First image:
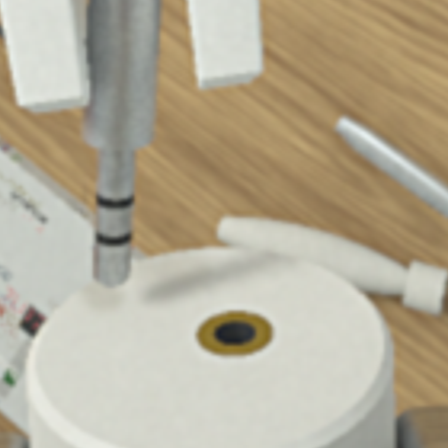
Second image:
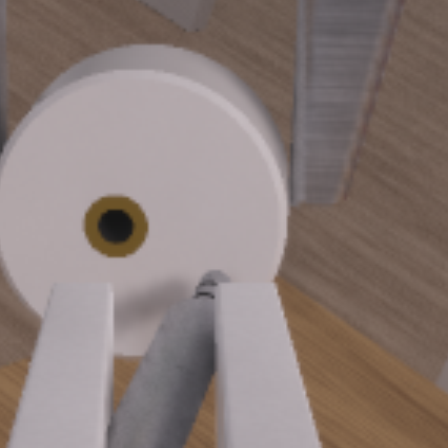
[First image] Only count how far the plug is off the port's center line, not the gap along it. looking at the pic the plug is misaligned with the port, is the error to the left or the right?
to the left

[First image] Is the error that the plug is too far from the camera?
Yes

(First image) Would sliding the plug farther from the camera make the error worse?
Yes

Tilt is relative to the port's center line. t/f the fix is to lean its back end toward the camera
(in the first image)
true

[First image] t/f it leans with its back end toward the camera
false

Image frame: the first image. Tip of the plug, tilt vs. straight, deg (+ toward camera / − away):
2°

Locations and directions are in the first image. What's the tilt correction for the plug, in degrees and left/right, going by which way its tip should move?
5° right

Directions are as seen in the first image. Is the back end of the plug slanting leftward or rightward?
It slants rightward.

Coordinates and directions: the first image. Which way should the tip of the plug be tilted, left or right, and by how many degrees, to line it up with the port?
Right, 5 degrees
